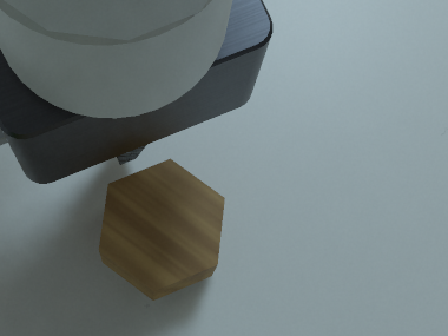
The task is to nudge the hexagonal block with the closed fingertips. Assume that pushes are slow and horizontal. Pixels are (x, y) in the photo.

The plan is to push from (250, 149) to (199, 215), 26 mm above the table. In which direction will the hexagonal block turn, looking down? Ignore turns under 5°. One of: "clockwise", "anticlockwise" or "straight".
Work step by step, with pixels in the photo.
In the photo, it goes mostly down.
The center of mass is at (161, 231). Projected to the push's height, it's at (162, 227).
The push's line passes right of the center of mass.
Pushing down, right of the center of mass, turns it clockwise.
Answer: clockwise
